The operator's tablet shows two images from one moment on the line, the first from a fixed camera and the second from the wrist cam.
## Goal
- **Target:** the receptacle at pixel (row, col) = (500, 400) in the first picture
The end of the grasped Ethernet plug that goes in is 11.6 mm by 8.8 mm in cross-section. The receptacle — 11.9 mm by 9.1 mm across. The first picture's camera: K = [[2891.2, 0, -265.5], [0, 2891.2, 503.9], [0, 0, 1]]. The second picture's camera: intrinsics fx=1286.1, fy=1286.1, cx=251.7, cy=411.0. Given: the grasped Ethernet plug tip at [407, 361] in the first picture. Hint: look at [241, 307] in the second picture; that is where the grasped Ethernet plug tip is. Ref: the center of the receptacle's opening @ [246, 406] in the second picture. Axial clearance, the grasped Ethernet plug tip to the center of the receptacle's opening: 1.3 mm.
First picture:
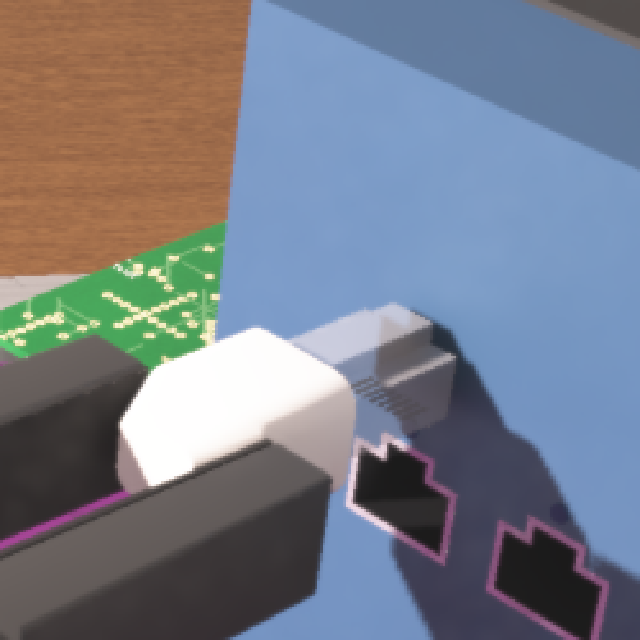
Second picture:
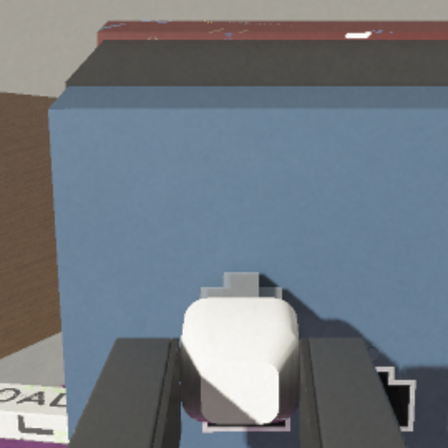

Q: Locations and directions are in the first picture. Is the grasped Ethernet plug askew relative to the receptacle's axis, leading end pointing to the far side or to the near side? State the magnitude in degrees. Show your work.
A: If it were straight, the grasped Ethernet plug would be seen about 47° from end-on
It's seen about 47° from end-on
Its tail end leans 47 - 47 = 0°
Final answer: 0 deg
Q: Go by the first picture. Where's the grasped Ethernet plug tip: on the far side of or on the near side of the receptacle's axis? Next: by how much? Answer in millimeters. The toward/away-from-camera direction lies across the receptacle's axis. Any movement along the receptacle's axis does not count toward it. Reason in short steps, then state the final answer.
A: The first picture: leading end at [407, 361], receptacle at [400, 500]
The second picture: leading end at [241, 307], receptacle at [246, 406]
Let g be the gap along the axis, d the offset away from the first picture's camera, and s the offset downward in the first picture
s ≈ -12.1 mm
In the first picture it looks -6.2 mm out along the axis: 0.75 g + 0.67 d + 0.02 s = -6.2
In the second picture it looks -0.9 mm across the axis (right is positive): -0.72 d + 0.7 s = -0.9
Solving: g = 1.4 mm, d = -10.5 mm
Final answer: 10.5 mm to the near side
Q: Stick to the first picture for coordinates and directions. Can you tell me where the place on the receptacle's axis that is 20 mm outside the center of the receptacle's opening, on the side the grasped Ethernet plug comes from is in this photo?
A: [255, 565]
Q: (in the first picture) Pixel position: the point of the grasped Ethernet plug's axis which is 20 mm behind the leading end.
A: [258, 424]
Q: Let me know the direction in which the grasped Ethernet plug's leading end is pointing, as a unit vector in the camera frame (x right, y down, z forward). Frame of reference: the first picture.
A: [0.81, -0.32, 0.50]
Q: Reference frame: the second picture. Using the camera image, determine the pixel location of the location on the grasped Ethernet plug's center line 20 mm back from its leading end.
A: [240, 355]
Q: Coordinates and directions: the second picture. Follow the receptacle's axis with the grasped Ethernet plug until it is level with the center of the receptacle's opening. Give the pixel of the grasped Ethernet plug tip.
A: [241, 305]
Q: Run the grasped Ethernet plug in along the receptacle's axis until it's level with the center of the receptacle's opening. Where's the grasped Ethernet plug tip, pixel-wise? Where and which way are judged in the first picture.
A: [417, 358]
